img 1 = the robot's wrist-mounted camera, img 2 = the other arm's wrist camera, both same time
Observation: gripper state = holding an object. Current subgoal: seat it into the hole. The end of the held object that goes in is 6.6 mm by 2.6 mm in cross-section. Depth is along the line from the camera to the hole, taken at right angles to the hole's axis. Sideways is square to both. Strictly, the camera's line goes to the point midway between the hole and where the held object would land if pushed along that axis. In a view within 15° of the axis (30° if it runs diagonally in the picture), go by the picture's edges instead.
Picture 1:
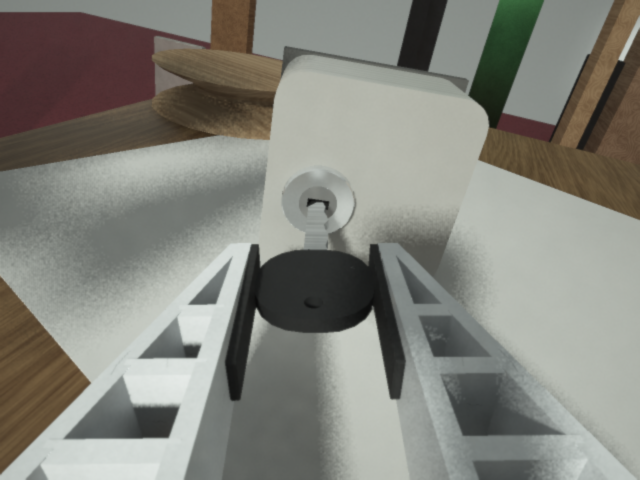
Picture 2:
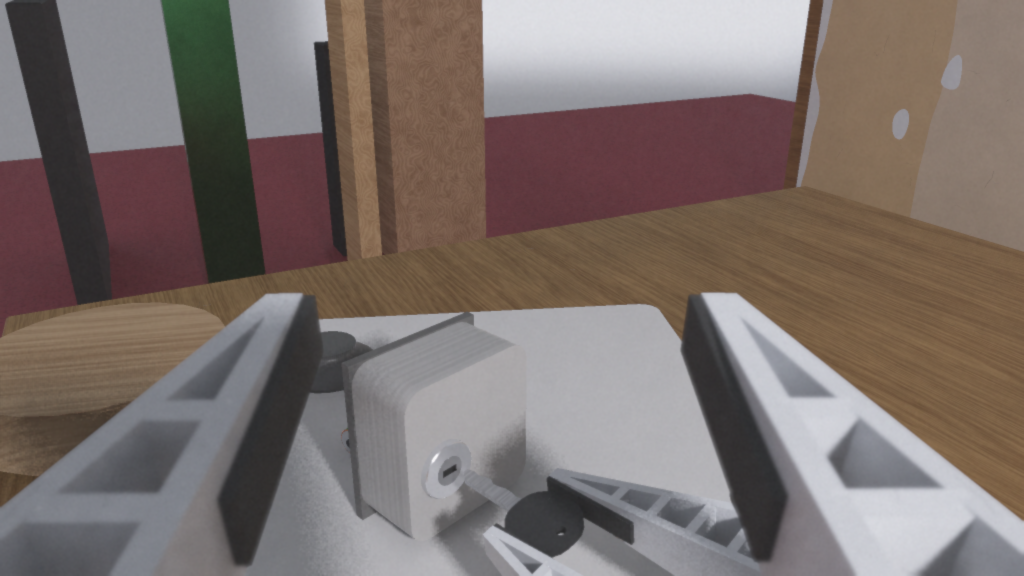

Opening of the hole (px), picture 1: (317, 204)
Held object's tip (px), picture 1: (319, 206)
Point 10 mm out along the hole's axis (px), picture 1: (317, 218)
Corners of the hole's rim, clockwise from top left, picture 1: (307, 198), (329, 201), (327, 209), (306, 206)
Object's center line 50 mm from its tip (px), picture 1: (313, 312)
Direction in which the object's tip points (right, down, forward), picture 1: [0.03, -0.50, 0.86]
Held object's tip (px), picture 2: (466, 472)
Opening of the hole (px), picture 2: (449, 470)
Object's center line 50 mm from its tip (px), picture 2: (563, 535)
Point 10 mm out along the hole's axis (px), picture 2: (467, 481)
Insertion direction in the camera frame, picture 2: [-0.72, -0.27, 0.64]
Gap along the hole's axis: 9.6 mm
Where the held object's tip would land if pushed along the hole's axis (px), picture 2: (449, 462)
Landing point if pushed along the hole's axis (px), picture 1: (319, 193)

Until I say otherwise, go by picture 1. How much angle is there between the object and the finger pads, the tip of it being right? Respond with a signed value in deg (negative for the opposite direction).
+2.3

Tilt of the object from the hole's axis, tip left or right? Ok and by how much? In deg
Right, 1.3 degrees

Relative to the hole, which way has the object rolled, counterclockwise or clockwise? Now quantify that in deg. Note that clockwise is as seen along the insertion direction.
Counterclockwise, 9.0 degrees

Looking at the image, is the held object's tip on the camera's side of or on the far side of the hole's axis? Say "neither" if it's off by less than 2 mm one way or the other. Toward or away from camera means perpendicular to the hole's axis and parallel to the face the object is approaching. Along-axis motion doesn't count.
Camera's side

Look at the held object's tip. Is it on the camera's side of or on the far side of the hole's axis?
Camera's side

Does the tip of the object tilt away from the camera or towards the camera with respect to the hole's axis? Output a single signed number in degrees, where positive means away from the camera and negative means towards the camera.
+0.4
